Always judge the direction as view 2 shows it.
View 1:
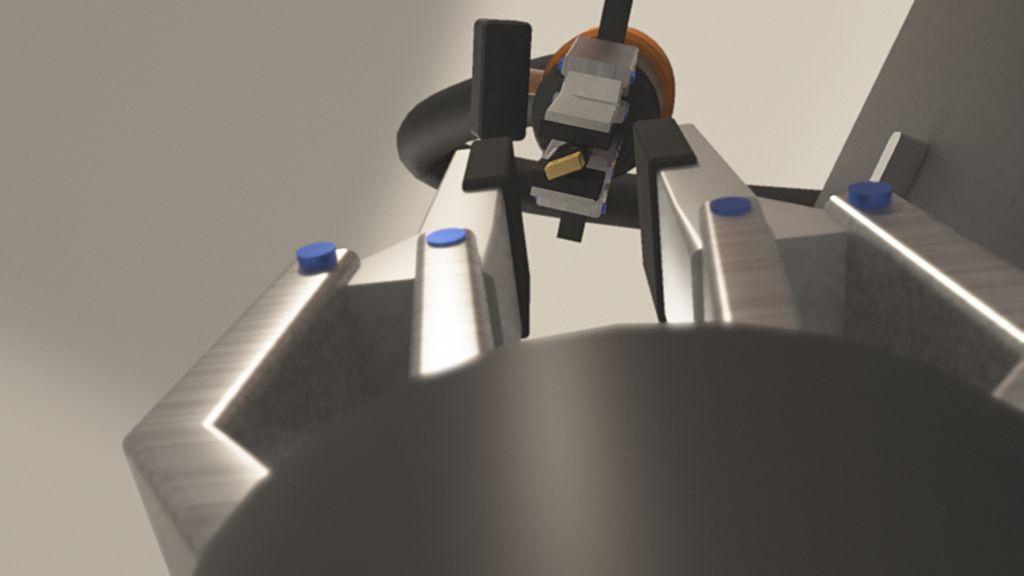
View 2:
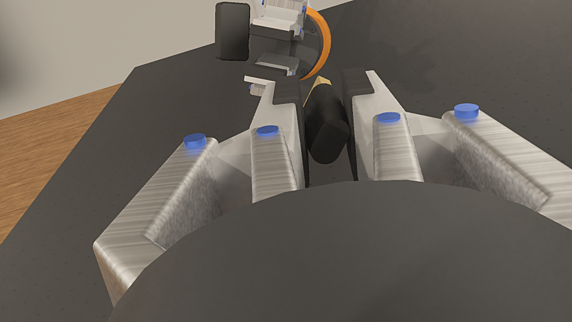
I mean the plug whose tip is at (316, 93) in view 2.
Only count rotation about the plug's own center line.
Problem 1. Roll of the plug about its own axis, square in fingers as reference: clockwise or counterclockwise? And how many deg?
31.8° clockwise
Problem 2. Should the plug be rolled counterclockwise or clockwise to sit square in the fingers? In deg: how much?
31.8° counterclockwise
